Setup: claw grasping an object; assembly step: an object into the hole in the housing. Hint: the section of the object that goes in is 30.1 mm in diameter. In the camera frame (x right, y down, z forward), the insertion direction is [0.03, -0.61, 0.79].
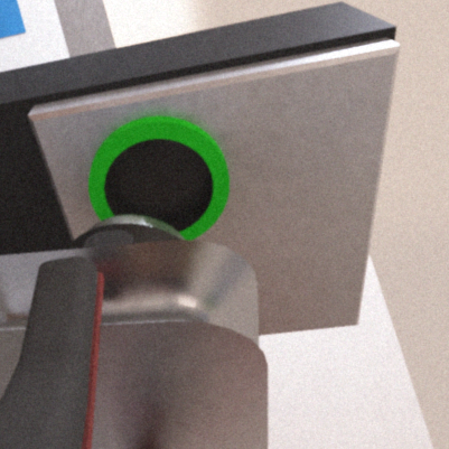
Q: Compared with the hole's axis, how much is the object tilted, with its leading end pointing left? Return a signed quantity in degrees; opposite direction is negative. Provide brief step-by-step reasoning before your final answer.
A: Leading end at (135, 256)
30 mm back along its center line: (121, 356)
If it were straight, that would be at (129, 345)
The difference has a component of 7.5 px left
At about 4.77 px/mm, that's 7.5 / 4.77 = 1.6 mm
Its back end leans asin(1.6 / 30) = 3° that way, so its leading end points right
So: -3
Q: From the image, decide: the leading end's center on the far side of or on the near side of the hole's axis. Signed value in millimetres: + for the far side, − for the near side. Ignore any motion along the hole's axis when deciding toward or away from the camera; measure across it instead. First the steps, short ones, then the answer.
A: Leading end at (135, 256), hole at (158, 190)
Gap along the axis ≈ 23.6 mm
Pushed straight in, it lands at (138, 209)
Its miss has a component of 19.2 px to the far side
Scale that way ≈ 2.92 px/mm
Offset = 19.2 / 2.92 = 6.6 mm
So: +6.6
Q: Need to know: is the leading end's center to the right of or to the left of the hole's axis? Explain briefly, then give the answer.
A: Leading end at (135, 256), hole at (158, 190)
Gap along the axis ≈ 23.6 mm
Pushed straight in, it lands at (138, 209)
Its miss has a component of 19.4 px left
Scale that way ≈ 3.35 px/mm
Offset = 19.4 / 3.35 = 5.8 mm
So: Left
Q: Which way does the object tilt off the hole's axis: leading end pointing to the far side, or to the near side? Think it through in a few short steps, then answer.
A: If it were straight, the object would be seen about 38° from end-on
It's seen about 46° from end-on
Its back end leans 46 - 38 = 8° to the far side, so its leading end points to the near side
So: Near side
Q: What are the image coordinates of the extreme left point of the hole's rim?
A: (104, 189)
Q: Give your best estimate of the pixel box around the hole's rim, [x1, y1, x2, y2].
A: [104, 138, 213, 235]
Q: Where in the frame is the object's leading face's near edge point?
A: (135, 214)
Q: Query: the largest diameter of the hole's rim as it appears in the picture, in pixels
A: 109
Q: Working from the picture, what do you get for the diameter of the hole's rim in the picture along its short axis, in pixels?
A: 96
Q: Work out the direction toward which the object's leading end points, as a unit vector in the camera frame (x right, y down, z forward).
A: [0.09, -0.71, 0.70]
